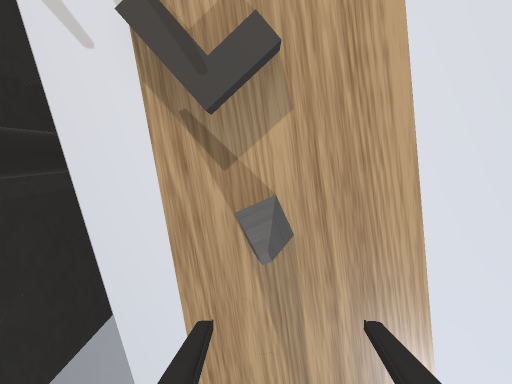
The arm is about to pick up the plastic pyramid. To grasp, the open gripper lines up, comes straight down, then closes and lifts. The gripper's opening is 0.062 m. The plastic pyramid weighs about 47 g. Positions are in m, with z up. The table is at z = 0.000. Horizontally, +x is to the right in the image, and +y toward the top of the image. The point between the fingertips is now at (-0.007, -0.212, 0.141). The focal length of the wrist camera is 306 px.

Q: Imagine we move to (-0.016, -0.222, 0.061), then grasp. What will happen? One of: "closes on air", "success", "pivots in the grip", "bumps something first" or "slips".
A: closes on air

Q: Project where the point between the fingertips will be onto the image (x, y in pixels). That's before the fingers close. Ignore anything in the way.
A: (264, 272)
